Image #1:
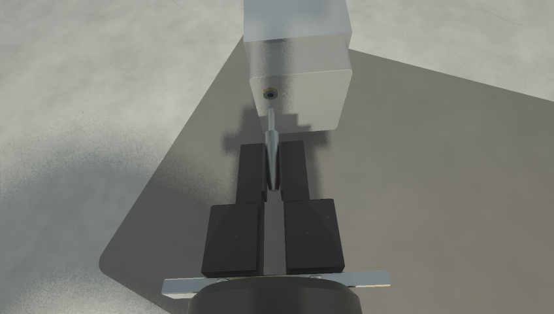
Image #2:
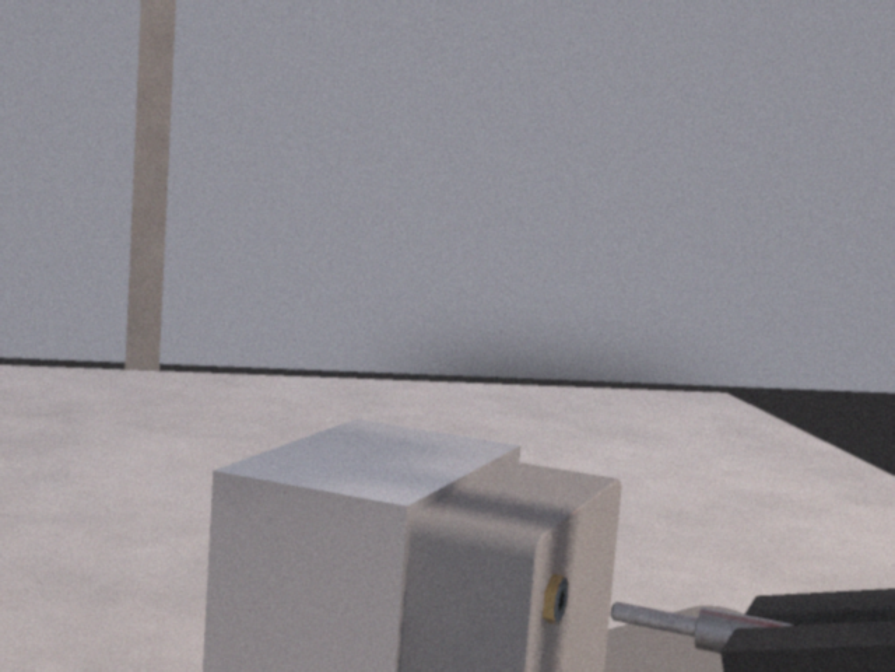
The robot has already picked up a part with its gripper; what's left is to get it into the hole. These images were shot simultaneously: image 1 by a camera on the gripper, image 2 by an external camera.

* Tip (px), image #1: (271, 109)
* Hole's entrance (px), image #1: (270, 95)
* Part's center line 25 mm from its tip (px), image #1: (272, 143)
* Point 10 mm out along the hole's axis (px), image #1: (270, 107)
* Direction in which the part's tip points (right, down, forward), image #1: [-0.04, -0.92, 0.39]
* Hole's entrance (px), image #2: (561, 600)
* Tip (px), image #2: (612, 610)
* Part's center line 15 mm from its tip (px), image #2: (684, 625)
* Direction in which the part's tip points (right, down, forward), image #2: [-0.92, -0.12, 0.36]
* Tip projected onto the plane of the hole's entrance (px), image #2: (561, 600)
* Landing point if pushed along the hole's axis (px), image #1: (270, 95)
